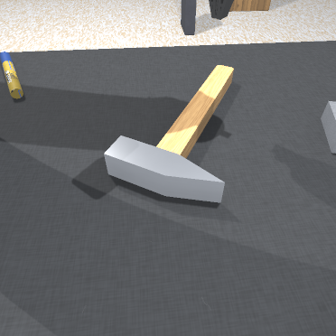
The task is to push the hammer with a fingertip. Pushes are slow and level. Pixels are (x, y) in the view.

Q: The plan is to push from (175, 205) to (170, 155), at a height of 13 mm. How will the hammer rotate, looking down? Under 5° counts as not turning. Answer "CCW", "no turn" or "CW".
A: CCW
